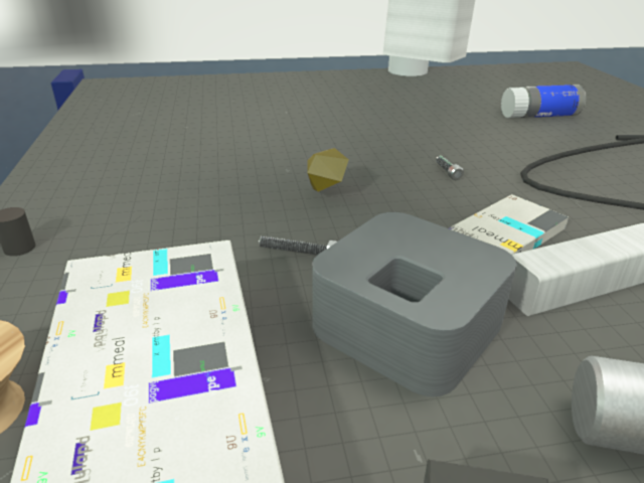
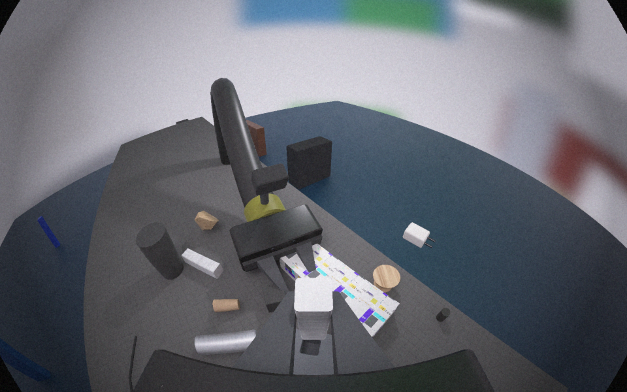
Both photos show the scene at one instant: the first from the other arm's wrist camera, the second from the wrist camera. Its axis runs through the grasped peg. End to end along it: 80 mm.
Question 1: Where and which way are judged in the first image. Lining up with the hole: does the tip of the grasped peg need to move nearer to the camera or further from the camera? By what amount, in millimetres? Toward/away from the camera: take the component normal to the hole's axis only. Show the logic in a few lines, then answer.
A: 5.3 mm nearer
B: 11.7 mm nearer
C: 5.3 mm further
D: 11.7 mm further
The first image: tip at [425, 55], hole at [405, 277]
The second image: tip at [313, 328], hole at [310, 346]
Let g be the gap along the axis, d the offset away from the first image's camera, and s the offset to the right in the first image
s ≈ -1.9 mm
In the first image it looks 67.8 mm out along the axis: 0.82 g + 0.58 d = 67.8
In the second image it looks 16.1 mm out along the axis: 0.26 g - 0.93 d - 0.25 s = 16.1
Solving: g = 79.0 mm, d = 5.3 mm
Answer: A
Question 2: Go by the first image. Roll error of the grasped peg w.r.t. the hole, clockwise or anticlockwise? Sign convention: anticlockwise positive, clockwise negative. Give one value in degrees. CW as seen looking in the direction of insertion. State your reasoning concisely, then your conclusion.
Across its tip, its midline runs from [393, 51] to [458, 59]
Matched to the hole, that would run from [395, 50] to [456, 59]
So it's rolled about 10° anticlockwise
Answer: +10
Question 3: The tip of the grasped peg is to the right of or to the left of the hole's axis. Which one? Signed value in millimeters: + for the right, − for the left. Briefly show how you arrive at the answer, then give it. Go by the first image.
Tip at [425, 55], hole at [405, 277]
Gap along the axis ≈ 79.2 mm
Pushed straight in, it lands at [401, 268]
Its miss has a component of 5.0 px to the left
Scale that way ≈ 2.67 px/mm
Offset = 5.0 / 2.67 = 1.9 mm
Answer: -1.9
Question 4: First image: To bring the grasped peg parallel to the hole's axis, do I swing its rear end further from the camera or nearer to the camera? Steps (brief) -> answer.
If it were straight, the grasped peg would be seen about 78° from end-on
It's seen about 83° from end-on
Its rear end leans 83 - 78 = 5° further from the camera, so its tip points nearer to the camera
Answer: nearer
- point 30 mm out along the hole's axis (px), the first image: [413, 206]
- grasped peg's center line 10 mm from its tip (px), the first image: [430, 19]
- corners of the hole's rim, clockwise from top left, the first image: [365, 279], [396, 255], [445, 275], [416, 303]
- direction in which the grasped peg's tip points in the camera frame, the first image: [-0.06, 0.89, 0.46]
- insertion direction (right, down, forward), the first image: [-0.01, 0.85, 0.53]
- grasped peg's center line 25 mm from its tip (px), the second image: [313, 321]
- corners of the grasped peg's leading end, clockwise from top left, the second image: [301, 317], [325, 317], [325, 339], [301, 339]
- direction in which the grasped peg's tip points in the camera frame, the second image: [0.00, 0.76, 0.65]
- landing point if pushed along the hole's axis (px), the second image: [313, 349]
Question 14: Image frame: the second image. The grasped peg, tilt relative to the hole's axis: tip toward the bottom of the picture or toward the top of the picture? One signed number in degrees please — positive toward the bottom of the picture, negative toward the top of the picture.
-5
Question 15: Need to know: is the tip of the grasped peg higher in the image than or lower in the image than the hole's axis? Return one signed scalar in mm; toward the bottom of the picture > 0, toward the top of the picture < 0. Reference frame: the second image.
+4.5
